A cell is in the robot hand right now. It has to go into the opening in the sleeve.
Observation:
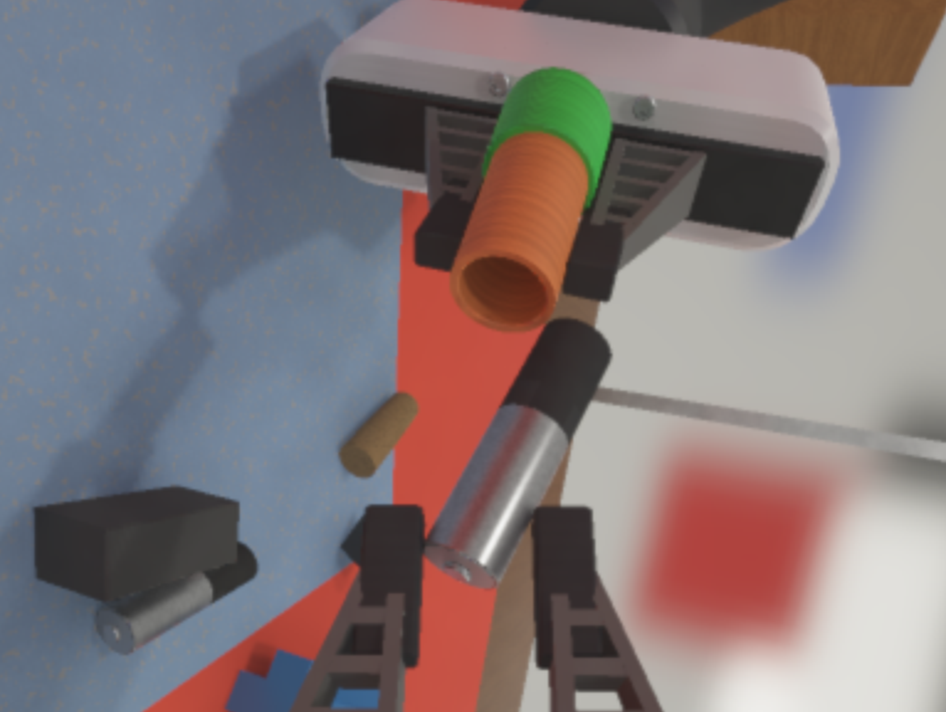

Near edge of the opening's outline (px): [508, 260]
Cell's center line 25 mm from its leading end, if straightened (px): [548, 456]
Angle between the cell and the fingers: 26°
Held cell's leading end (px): [576, 345]
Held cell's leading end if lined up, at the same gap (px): [498, 305]
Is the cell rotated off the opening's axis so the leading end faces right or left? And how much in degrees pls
11° right
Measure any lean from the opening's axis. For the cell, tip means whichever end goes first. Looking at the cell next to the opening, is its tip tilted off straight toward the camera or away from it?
Its tip is tilted off toward the camera.
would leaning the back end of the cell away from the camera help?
no
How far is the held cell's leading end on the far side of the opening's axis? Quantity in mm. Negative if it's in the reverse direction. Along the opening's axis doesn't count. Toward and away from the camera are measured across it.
4.6
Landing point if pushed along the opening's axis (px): [579, 334]
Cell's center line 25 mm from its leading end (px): [521, 448]
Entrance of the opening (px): [501, 294]
